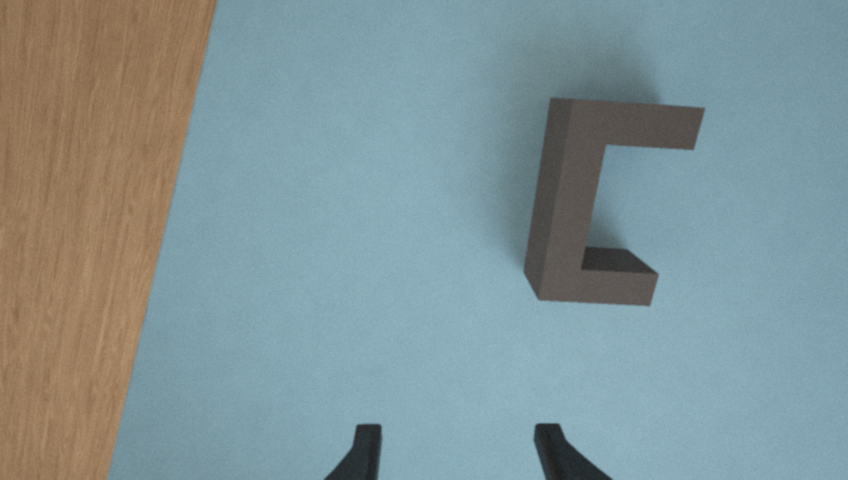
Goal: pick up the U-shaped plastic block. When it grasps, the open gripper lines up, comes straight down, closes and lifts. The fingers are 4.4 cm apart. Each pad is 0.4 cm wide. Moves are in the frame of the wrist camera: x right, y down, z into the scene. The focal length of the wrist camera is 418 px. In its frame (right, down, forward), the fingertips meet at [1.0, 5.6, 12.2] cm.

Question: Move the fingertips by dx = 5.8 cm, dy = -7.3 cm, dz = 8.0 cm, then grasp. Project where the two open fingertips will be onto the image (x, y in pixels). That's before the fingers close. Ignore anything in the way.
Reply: [519, 203] and [610, 203]

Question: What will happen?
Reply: It's held firmly, and lifts cleanly.

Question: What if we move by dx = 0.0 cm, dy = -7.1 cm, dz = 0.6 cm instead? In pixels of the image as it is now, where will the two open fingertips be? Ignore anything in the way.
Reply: [384, 189] and [528, 188]

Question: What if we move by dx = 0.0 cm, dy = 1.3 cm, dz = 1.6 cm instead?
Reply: [387, 449] and [520, 448]

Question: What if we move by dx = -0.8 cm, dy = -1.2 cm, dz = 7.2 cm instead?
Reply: [381, 335] and [476, 334]
